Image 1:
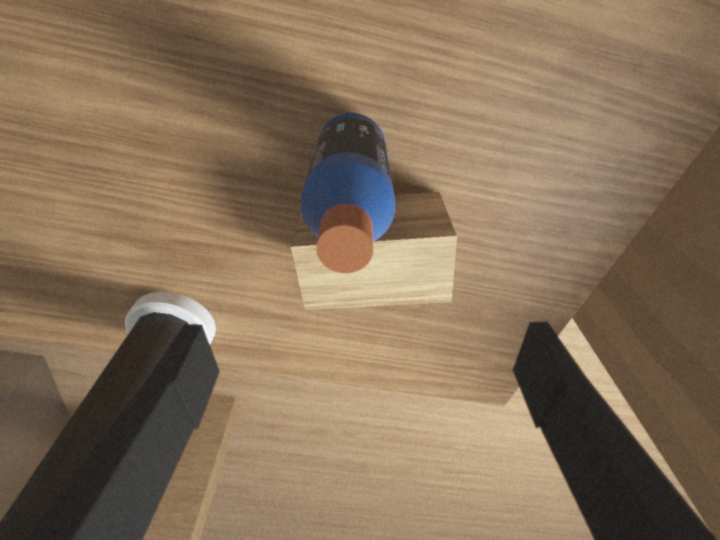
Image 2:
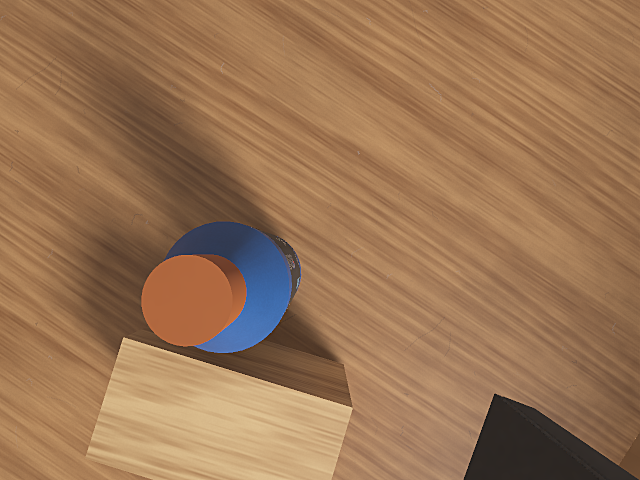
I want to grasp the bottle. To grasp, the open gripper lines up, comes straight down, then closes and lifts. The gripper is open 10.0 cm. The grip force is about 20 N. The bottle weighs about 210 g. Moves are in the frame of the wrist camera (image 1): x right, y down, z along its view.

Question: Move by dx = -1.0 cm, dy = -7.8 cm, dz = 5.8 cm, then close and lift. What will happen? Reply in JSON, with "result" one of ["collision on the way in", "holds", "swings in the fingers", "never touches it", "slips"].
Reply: {"result": "never touches it"}
